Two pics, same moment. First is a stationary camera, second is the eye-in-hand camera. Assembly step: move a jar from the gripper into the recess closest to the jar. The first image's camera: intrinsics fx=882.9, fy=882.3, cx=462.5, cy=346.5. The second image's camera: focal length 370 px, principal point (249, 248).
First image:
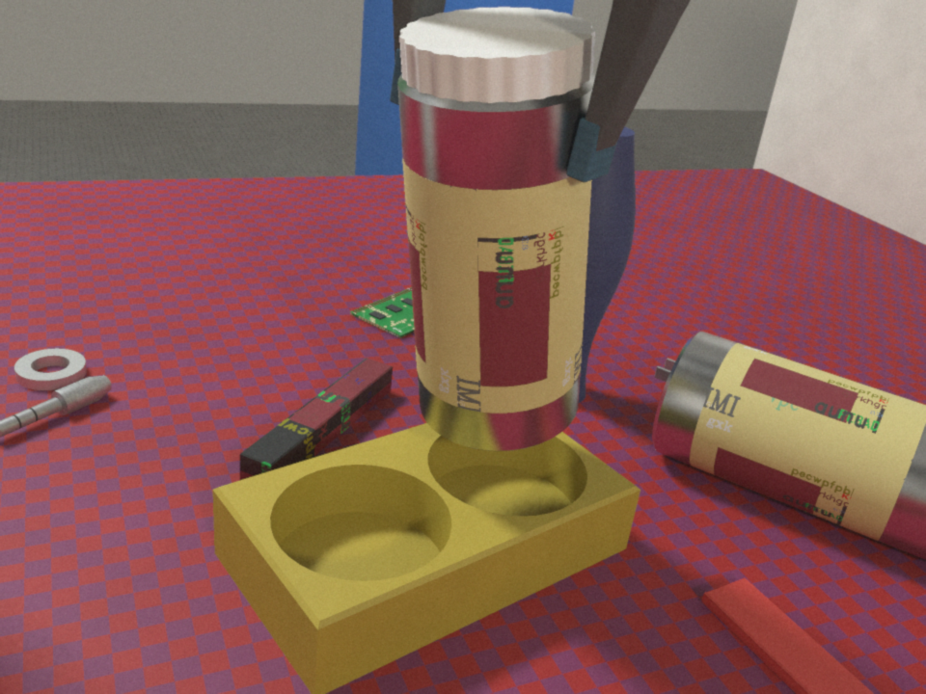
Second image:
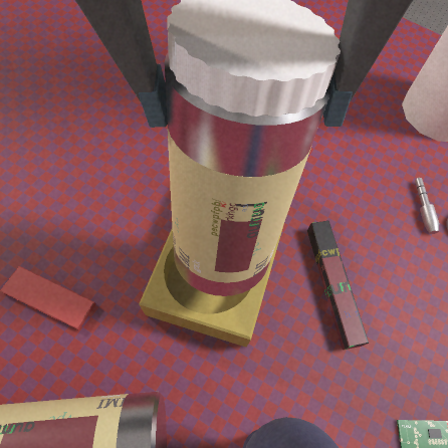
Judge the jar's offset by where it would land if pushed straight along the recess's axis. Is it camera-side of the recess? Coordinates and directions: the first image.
No.
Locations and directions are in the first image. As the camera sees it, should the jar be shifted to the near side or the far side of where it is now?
the near side
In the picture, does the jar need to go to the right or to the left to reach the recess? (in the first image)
It needs to go to the right.
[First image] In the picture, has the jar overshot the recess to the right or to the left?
It has overshot to the left.
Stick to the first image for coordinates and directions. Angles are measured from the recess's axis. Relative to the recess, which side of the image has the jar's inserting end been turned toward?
Right
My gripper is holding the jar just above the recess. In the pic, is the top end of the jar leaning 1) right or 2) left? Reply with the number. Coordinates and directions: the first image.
2
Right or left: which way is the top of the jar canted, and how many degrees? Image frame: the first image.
Left, 7 degrees
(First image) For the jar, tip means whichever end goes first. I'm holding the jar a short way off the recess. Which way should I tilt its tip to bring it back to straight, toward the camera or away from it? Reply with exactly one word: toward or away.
toward
